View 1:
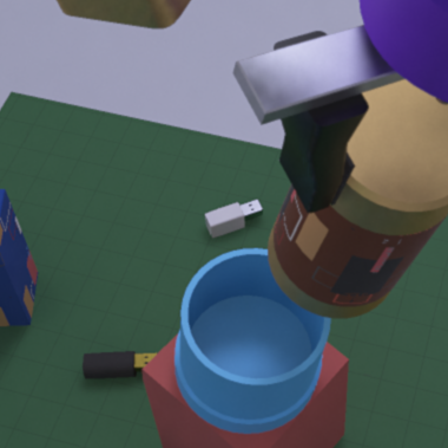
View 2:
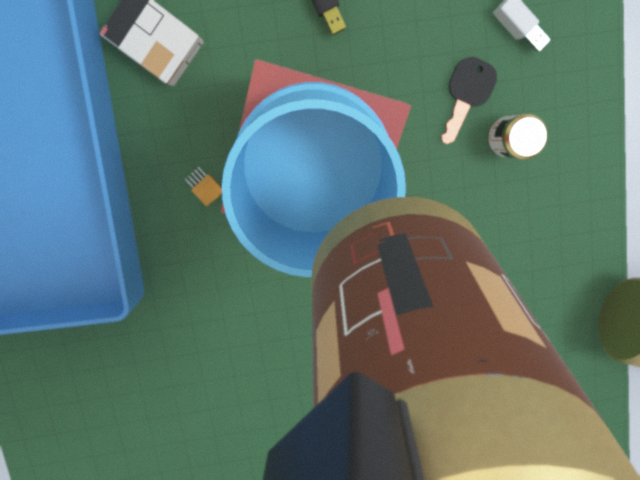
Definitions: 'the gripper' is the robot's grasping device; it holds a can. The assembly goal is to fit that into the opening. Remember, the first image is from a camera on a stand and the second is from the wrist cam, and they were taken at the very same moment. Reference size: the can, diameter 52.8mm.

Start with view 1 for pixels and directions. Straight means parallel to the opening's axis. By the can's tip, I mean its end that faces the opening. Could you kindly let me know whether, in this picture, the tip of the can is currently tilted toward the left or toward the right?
The tip is tilted toward the left.
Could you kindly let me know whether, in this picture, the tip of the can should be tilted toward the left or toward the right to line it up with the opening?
The tip should be tilted toward the right.
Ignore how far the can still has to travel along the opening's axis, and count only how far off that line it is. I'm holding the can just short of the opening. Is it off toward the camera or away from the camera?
It's off away from the camera.
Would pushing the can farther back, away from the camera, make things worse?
Yes
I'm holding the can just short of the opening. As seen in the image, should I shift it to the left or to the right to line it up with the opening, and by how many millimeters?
To the left, 24 mm
